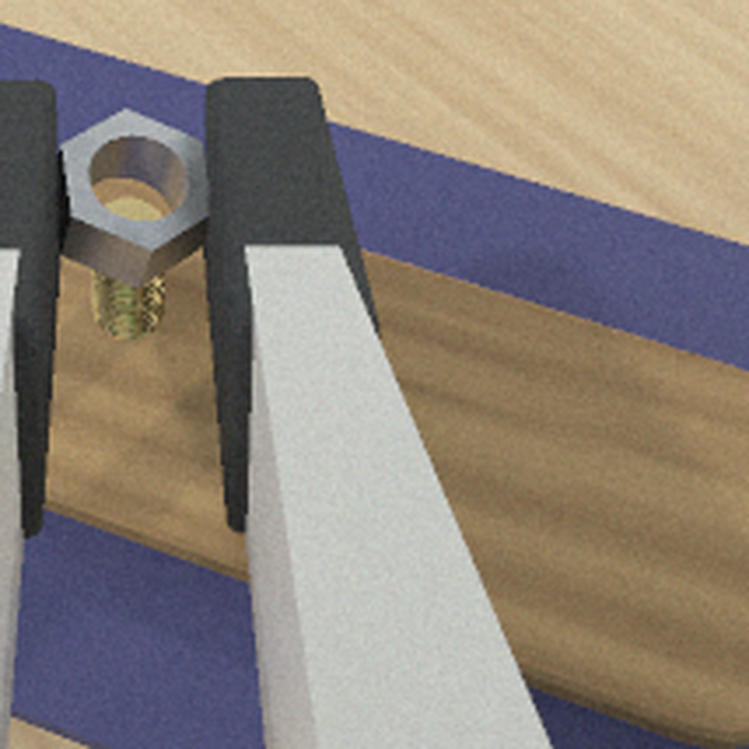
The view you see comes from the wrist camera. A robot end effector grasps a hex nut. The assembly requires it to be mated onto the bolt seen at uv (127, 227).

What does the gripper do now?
Tilt the hex nut's tail end 11° left, pivoting on its leading end. Shift the hex nut 9 mm away from the camera. Then guide it straight on.

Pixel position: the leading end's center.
(125, 218)

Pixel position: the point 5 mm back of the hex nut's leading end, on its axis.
(135, 188)

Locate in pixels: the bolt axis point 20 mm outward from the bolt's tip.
(125, 112)

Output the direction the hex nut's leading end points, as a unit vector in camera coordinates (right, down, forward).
[-0.20, 0.62, 0.75]

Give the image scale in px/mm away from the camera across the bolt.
8.3

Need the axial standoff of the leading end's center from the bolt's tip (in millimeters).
16

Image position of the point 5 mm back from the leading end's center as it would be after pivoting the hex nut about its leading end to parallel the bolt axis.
(124, 188)

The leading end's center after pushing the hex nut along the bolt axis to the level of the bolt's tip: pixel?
(126, 305)

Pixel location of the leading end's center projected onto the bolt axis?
(126, 137)
